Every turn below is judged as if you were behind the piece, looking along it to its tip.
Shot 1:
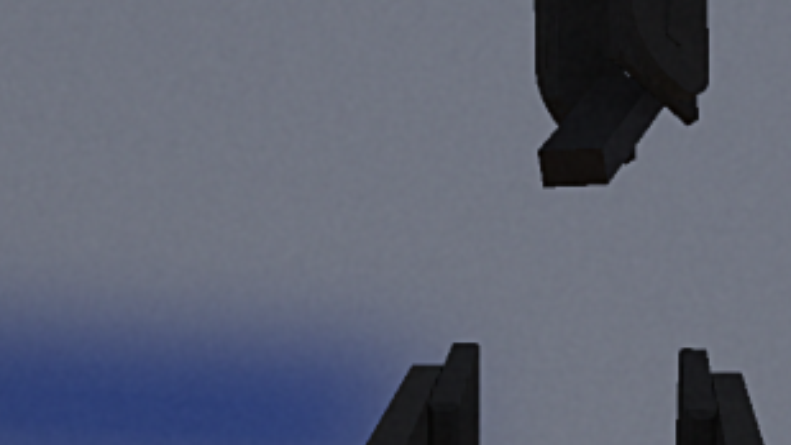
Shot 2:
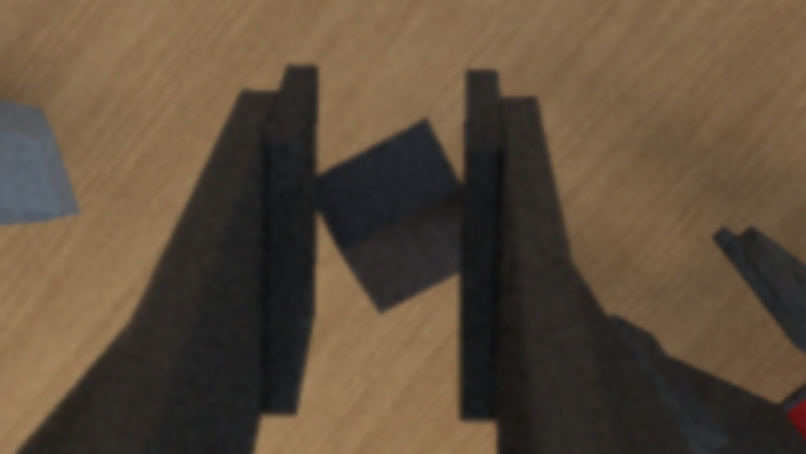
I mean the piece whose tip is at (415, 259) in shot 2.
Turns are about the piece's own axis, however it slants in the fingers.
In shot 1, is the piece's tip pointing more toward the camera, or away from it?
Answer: Toward
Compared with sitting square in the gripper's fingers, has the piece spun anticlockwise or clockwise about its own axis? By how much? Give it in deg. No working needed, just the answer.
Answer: Anticlockwise, 28.9 deg
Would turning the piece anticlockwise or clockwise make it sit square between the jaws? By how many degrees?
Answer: Clockwise, 28.9 deg
